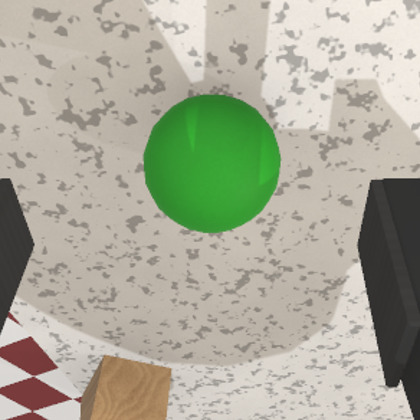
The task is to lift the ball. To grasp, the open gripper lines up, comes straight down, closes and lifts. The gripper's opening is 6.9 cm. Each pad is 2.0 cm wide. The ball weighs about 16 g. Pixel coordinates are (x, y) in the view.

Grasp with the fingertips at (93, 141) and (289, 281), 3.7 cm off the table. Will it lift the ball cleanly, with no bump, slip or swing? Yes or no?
No
